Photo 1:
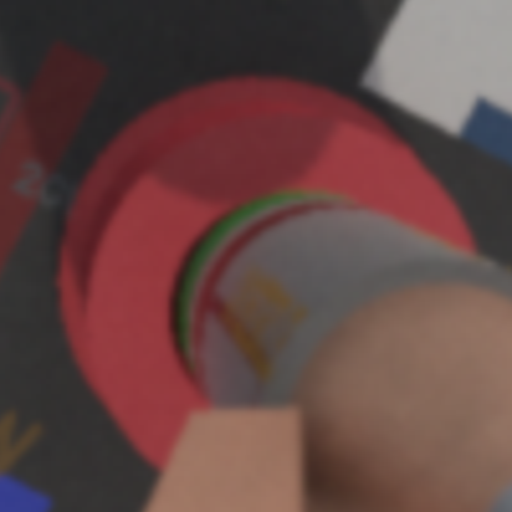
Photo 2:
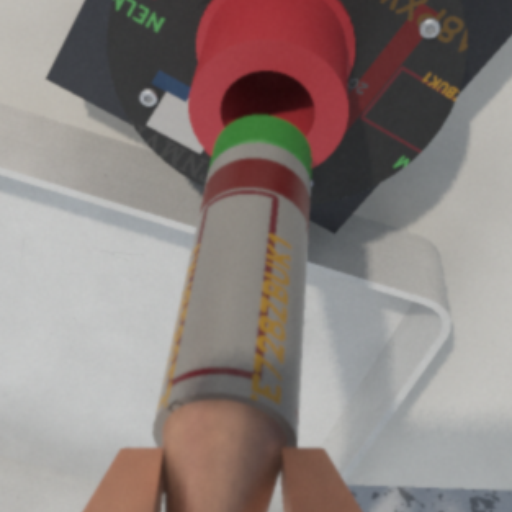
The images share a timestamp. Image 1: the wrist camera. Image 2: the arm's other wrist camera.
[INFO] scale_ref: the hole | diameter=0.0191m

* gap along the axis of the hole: 13 mm
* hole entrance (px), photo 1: (287, 313)
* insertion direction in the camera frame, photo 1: [-0.08, 0.02, 1.00]
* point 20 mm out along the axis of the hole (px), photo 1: (312, 346)
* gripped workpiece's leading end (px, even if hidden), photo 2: (262, 154)
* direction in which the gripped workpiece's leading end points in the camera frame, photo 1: [-0.09, 0.04, 1.00]
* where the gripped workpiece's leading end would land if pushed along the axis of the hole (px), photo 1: (287, 294)
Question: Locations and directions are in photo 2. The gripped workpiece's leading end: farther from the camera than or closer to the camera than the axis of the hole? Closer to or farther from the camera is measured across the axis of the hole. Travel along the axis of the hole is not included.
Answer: farther
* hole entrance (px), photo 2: (267, 113)
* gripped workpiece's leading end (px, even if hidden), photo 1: (303, 313)
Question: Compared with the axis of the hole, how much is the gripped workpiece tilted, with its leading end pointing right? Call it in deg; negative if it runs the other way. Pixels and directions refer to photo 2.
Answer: 0
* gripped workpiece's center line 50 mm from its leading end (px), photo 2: (236, 353)
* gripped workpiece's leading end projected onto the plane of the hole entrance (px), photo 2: (266, 119)
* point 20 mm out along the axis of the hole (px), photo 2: (260, 169)
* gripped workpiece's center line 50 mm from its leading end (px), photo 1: (399, 403)
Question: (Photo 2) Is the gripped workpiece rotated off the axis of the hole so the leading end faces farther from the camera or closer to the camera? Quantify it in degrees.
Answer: closer, 1°
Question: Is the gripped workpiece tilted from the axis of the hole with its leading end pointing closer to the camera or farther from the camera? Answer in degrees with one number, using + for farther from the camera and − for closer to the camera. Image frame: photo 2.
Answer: -1
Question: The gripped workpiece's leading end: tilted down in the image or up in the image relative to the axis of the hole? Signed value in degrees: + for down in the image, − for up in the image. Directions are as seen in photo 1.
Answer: +1
